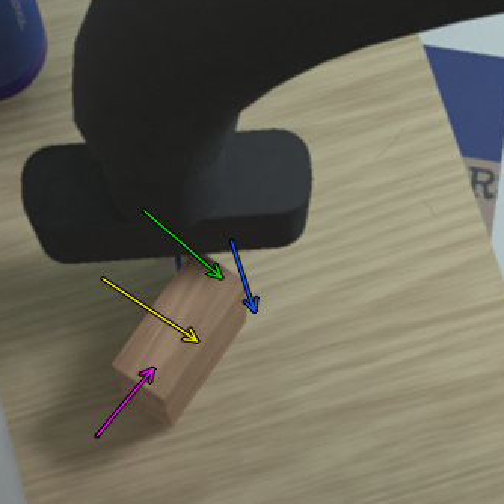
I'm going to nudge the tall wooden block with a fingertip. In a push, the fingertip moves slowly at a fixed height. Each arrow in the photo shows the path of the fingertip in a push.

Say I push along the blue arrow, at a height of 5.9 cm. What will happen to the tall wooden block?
It slides, and turns clockwise by about 25° (seen from above).
